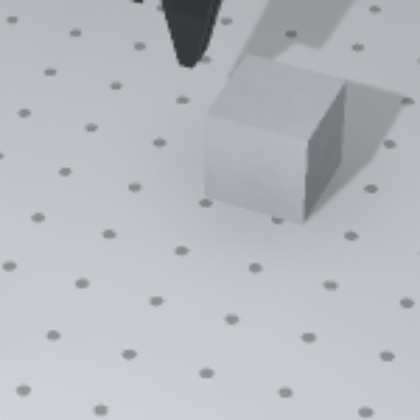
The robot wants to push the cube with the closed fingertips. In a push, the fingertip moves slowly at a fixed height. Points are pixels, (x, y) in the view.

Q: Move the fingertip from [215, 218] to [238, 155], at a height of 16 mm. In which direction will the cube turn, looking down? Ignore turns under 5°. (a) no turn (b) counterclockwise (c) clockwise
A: c
